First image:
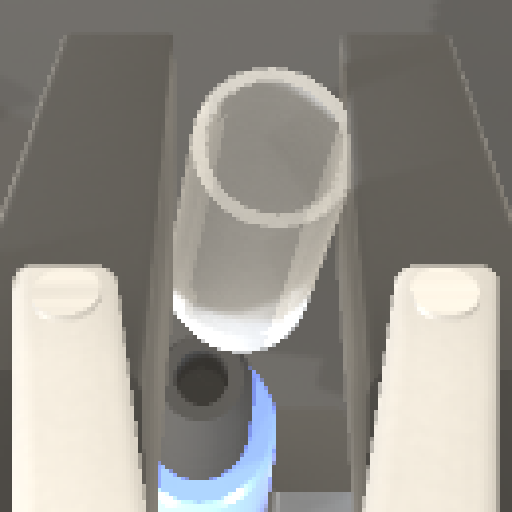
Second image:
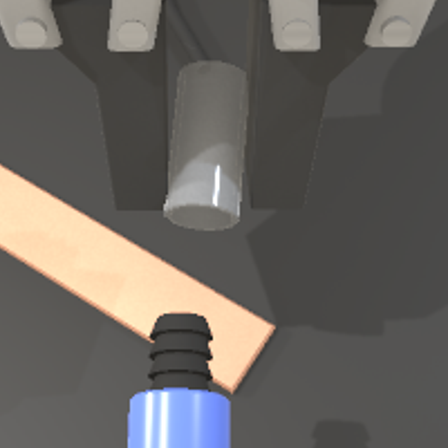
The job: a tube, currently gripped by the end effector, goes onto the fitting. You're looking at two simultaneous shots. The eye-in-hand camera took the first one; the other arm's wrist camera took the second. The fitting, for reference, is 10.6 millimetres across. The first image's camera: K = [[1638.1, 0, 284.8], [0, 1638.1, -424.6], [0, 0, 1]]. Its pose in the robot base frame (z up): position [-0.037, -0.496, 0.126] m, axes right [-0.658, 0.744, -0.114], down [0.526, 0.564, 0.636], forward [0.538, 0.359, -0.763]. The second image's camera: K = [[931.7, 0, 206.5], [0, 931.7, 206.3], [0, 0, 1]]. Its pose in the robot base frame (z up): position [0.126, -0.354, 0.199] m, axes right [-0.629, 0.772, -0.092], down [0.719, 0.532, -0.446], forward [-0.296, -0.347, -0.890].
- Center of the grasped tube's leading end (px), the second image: [201, 218]
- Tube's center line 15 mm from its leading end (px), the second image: [208, 140]
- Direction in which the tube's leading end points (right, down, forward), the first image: [-0.12, 0.69, 0.72]

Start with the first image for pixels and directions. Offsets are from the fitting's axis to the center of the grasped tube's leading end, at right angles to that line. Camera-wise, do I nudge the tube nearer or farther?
nearer
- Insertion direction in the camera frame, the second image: [-0.01, 0.92, -0.39]
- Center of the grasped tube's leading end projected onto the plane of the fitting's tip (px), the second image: [199, 322]
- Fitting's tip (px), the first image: [202, 377]
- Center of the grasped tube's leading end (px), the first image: [239, 277]

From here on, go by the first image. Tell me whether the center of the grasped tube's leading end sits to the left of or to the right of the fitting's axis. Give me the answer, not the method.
Right

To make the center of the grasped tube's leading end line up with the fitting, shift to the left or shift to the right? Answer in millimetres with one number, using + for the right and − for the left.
-2.9
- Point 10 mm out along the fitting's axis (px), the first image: [203, 336]
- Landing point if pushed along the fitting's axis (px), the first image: [233, 358]

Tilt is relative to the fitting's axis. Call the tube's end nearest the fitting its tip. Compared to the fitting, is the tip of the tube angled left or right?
Left.

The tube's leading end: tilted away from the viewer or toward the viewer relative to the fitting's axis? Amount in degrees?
Away, 2 degrees

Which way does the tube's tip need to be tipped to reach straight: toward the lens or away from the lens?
Toward the lens, by 2°.
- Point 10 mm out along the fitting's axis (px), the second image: [183, 262]
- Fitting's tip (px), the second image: [181, 319]
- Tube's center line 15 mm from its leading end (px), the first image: [257, 210]

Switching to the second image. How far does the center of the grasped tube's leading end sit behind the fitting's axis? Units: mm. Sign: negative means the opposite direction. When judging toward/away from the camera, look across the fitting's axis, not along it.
+1.8

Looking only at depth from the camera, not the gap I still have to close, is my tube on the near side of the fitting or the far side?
It's on the far side.
